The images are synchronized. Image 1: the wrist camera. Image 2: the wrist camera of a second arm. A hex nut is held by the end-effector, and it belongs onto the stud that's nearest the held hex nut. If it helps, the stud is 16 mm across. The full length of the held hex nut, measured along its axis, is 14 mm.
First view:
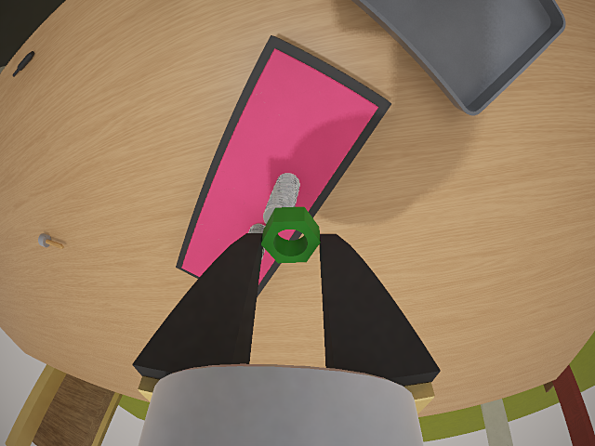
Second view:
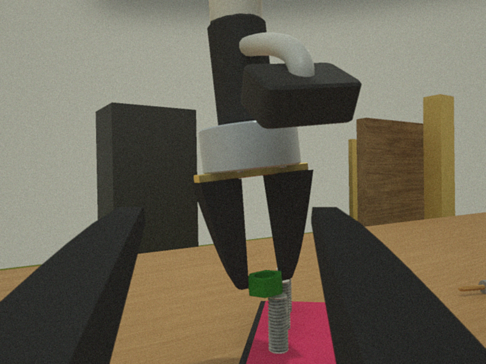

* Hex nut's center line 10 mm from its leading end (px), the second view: (265, 279)
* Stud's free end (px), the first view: (277, 218)
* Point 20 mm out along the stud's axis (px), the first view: (269, 241)
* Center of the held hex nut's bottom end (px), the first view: (291, 227)
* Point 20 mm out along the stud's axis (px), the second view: (277, 269)

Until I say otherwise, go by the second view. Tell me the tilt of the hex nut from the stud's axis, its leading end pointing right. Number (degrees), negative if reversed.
5

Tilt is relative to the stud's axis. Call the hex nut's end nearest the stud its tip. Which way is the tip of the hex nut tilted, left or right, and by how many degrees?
Right, 5 degrees
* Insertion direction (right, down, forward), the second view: [0.02, 1.00, 0.01]
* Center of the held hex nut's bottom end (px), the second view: (266, 291)

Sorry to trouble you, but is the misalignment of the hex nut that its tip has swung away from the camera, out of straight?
Yes
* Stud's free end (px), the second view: (277, 295)
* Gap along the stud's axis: 2.5 mm
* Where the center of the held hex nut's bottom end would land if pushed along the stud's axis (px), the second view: (266, 295)
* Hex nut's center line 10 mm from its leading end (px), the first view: (290, 238)
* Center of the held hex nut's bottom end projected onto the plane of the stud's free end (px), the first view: (291, 225)

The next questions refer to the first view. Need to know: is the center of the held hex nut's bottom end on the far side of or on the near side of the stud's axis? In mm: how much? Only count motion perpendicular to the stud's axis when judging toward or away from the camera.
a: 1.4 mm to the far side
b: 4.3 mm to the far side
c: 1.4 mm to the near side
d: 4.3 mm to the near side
a

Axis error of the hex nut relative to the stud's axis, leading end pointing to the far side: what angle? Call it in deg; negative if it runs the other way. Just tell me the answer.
2
